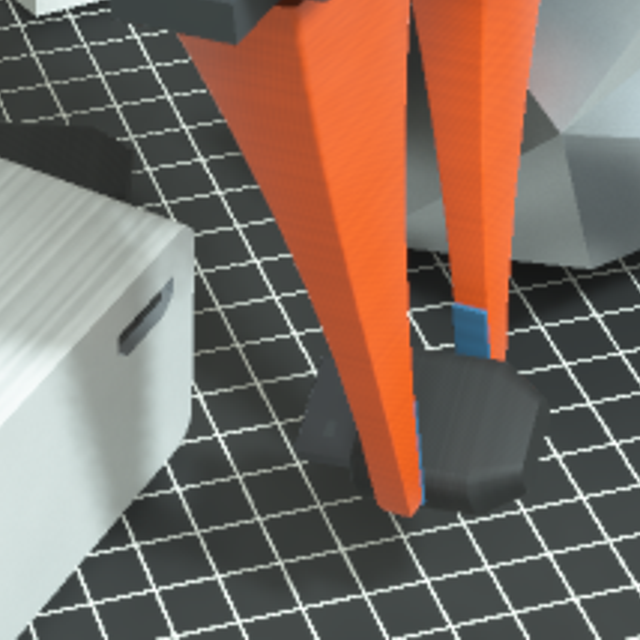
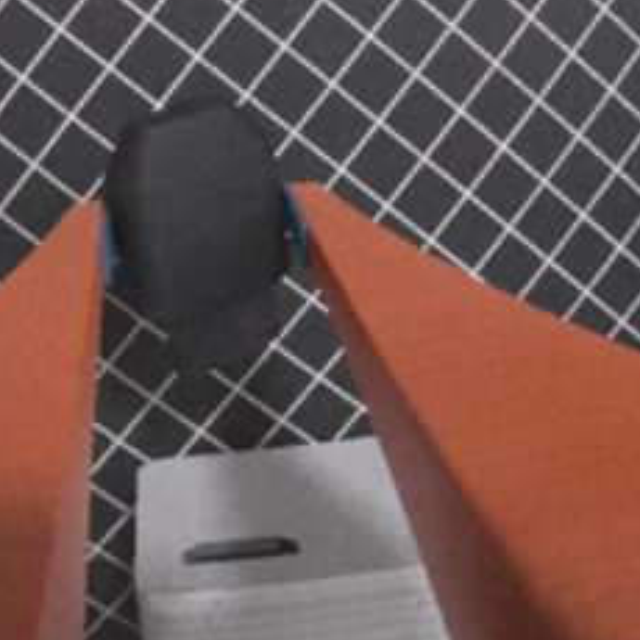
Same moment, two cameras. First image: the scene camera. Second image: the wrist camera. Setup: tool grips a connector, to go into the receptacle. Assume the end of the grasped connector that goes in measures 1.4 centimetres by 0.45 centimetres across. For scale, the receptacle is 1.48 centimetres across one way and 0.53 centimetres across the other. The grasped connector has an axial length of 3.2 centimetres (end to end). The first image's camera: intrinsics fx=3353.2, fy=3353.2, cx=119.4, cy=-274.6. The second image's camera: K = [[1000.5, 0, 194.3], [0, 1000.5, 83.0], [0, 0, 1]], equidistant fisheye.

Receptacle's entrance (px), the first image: x=146, y=320
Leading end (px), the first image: x=311, y=410
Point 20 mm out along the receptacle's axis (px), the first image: x=275, y=370
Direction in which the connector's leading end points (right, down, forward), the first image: [-0.90, -0.05, 0.44]
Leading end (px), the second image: x=225, y=353
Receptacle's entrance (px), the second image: x=240, y=549
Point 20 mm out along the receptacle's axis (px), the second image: x=229, y=409
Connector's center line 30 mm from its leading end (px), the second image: x=181, y=124
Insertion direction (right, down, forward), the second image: [0.08, 0.99, 0.07]
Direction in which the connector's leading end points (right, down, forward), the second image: [0.18, 0.95, 0.25]
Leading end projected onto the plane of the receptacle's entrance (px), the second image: x=238, y=533
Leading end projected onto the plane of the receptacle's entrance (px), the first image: x=145, y=346
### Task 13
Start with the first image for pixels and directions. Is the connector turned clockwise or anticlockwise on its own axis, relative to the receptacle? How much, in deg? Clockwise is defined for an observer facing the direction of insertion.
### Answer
Anticlockwise, 26°
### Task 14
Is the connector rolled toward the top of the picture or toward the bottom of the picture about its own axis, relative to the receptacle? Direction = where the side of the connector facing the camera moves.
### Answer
Down
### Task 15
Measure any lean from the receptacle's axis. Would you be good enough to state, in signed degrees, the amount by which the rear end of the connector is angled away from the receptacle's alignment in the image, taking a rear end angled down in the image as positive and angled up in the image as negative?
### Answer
-11°
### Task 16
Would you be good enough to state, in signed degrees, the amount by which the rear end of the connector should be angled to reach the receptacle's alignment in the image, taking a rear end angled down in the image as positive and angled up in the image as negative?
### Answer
+11°
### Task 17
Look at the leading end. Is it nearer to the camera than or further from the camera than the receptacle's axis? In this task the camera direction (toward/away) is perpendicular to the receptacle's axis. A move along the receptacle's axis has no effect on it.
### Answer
Further
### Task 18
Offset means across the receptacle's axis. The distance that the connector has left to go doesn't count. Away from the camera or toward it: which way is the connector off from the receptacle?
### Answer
away
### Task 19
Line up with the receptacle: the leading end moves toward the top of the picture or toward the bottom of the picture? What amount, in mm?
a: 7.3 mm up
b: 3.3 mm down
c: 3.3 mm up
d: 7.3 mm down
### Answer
c
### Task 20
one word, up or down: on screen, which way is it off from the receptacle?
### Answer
down
